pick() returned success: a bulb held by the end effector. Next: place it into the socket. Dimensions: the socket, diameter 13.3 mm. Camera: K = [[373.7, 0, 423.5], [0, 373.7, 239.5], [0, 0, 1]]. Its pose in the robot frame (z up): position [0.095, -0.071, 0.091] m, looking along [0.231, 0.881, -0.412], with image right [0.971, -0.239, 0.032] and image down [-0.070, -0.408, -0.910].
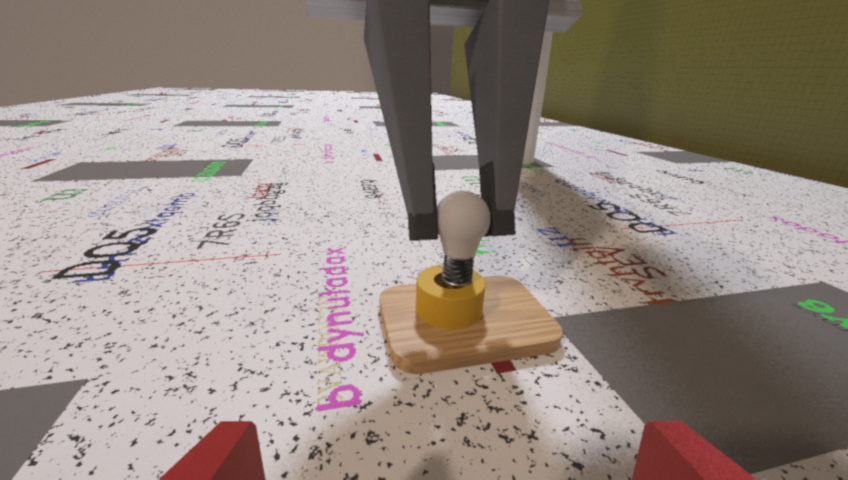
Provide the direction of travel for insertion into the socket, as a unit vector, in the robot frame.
[0.00, 0.00, -1.00]
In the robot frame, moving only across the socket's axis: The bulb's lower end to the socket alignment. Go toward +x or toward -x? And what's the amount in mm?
-x, 2.5 mm
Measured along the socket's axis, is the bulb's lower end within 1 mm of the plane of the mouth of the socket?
yes
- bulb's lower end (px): [457, 279]
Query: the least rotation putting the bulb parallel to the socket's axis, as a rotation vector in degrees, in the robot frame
[0, 0, 0]
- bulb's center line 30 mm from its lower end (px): [462, 204]
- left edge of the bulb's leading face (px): [442, 277]
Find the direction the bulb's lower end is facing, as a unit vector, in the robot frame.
[0.00, 0.00, -1.00]
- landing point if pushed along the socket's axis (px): [457, 279]
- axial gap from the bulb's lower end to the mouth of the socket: 0.1 mm
